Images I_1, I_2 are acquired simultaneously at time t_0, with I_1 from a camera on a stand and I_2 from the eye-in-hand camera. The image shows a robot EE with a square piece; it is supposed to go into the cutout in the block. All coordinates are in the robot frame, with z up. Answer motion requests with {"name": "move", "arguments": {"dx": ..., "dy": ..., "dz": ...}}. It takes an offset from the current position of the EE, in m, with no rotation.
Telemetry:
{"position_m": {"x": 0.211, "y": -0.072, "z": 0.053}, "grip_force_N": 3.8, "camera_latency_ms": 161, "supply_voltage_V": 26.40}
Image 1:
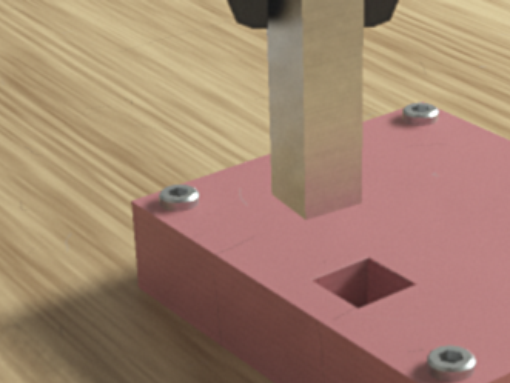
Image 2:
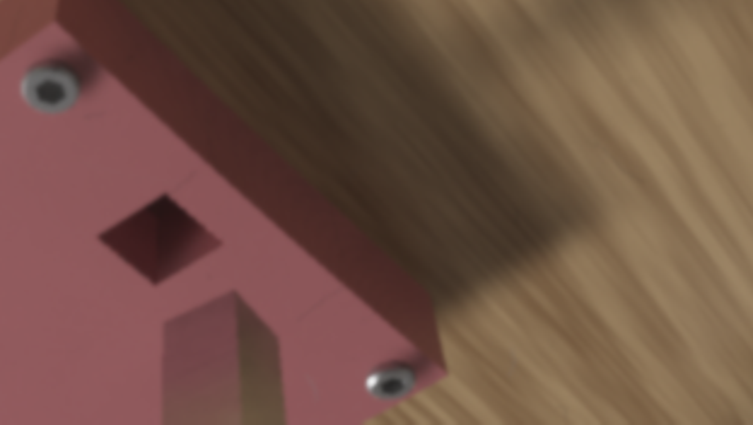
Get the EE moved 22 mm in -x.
{"name": "move", "arguments": {"dx": -0.022, "dy": 0.000, "dz": 0.000}}

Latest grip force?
3.8 N

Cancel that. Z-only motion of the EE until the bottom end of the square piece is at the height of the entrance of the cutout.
{"name": "move", "arguments": {"dx": 0.000, "dy": 0.000, "dz": -0.012}}
